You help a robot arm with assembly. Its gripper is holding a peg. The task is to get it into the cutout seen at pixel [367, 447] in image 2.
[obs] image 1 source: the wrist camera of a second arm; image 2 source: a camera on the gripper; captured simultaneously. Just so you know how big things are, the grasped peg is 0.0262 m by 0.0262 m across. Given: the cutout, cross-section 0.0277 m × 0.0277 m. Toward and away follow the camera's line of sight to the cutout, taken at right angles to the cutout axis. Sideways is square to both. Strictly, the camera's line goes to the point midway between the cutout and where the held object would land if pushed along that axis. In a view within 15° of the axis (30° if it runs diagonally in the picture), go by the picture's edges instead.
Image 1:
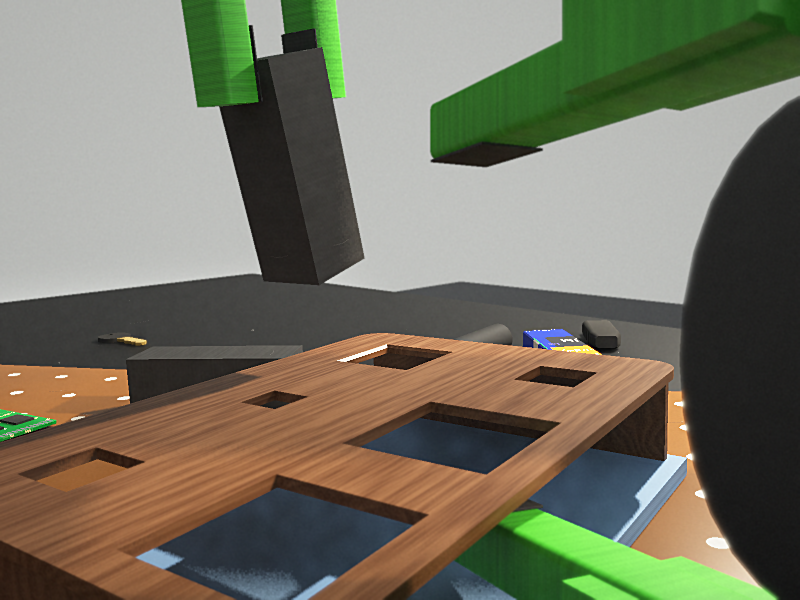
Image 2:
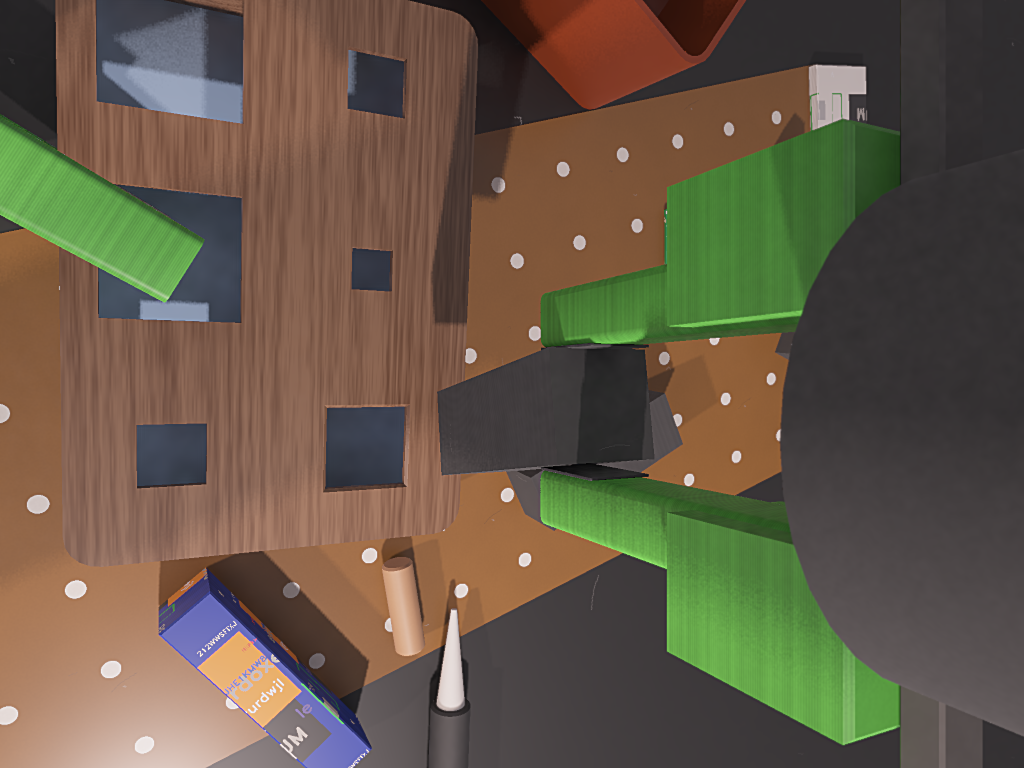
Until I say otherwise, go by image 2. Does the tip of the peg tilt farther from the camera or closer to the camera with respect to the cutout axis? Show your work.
Tip at (477, 431)
50 mm back along its center line: (553, 415)
If it were straight, that would be at (555, 463)
The difference has a component of 20.9 px closer to the camera
At about 3.32 px/mm, that's 20.9 / 3.32 = 6.3 mm
Its back end leans asin(6.3 / 50) = 7° that way, so its tip points farther from the camera
Final answer: Farther
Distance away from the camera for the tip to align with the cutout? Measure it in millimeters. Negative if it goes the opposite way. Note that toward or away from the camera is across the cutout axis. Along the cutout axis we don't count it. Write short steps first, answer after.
Image 2: tip at (477, 431), cutout at (367, 447)
Image 1: tip at (314, 269), cutout at (395, 356)
Let g be the gap along the axis, d the offset away from image 2's camera, and s the offset downward in image 2
s ≈ -21.6 mm
In image 2 it looks 25.5 mm out along the axis: 0.32 g + 0.94 d + 0.13 s = 25.5
In image 1 it looks 32.1 mm out along the axis: 0.97 g + 0.2 d + 0.1 s = 32.1
Solving: g = 31.3 mm, d = 19.5 mm
Final answer: -19.5
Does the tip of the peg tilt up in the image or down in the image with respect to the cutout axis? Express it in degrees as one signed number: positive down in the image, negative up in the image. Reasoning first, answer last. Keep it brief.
Tip at (477, 431)
50 mm back along its center line: (553, 415)
If it were straight, that would be at (555, 463)
The difference has a component of 41.4 px up in the image
At about 3.85 px/mm, that's 41.4 / 3.85 = 10.8 mm
Its back end leans asin(10.8 / 50) = 12° that way, so its tip points down in the image
Final answer: 12
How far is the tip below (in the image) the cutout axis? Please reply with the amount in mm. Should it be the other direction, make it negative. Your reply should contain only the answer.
-21.6
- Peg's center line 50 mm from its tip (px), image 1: (282, 130)
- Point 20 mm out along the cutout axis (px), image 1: (393, 300)
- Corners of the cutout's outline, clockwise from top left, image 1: (340, 360), (387, 345), (449, 352), (405, 369)
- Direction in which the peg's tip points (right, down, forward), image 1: [0.17, 0.92, 0.35]
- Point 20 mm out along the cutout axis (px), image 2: (383, 459)
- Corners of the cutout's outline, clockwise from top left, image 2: (327, 408), (407, 406), (404, 484), (325, 489)
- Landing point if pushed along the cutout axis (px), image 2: (443, 417)
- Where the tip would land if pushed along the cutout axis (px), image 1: (319, 354)
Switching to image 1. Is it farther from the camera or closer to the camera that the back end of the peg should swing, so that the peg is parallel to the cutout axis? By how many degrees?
Farther, 12°
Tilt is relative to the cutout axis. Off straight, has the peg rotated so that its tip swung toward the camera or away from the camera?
Away from the camera
